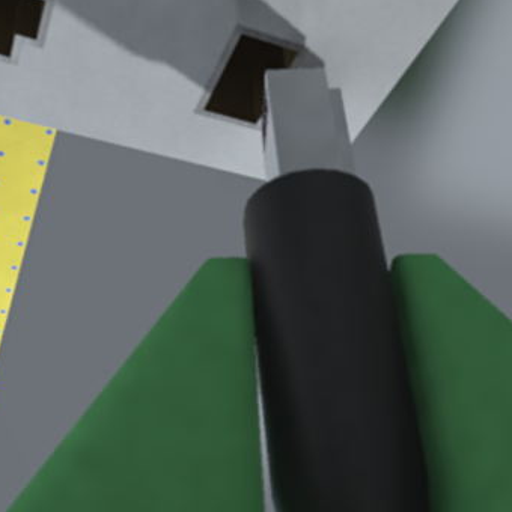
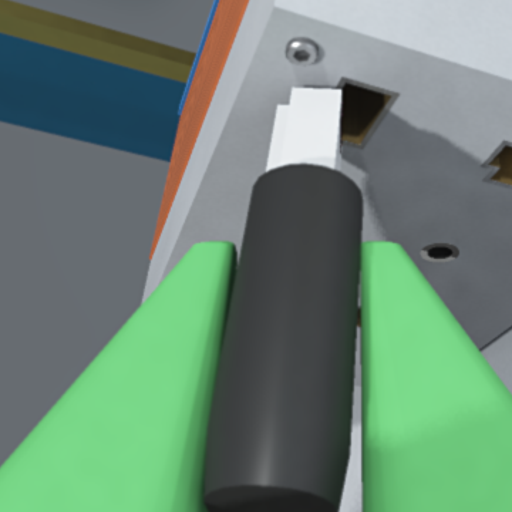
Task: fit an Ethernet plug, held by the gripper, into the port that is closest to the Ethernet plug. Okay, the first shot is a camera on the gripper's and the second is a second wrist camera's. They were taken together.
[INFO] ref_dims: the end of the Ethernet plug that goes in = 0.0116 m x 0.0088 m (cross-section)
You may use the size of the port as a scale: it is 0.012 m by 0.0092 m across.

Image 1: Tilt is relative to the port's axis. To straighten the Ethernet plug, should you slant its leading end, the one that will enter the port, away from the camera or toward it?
away
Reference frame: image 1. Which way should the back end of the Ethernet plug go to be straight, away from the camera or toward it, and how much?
Toward the camera, 5 degrees.
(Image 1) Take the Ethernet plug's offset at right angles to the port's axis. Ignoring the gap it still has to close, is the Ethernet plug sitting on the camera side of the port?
No
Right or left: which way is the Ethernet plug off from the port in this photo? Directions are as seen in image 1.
It's off to the right.
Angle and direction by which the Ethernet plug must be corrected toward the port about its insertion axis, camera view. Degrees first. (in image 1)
22° clockwise
